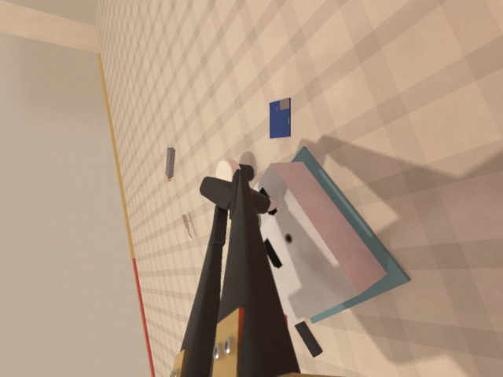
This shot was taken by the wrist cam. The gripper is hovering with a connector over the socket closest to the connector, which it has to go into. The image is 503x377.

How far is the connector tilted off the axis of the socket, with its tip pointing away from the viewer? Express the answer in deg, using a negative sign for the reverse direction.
17

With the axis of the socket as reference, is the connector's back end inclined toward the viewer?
Yes

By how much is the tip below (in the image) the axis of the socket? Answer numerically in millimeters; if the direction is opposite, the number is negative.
-0.9
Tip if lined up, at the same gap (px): [262, 203]
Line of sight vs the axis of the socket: 49°
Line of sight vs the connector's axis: 34°
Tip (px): [263, 201]

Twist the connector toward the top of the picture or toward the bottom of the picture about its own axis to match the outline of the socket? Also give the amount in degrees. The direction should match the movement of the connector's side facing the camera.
29° down
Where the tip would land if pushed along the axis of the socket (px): [268, 200]
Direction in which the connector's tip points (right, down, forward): [0.59, 0.15, 0.79]
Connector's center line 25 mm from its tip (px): [242, 197]
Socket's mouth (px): [266, 202]
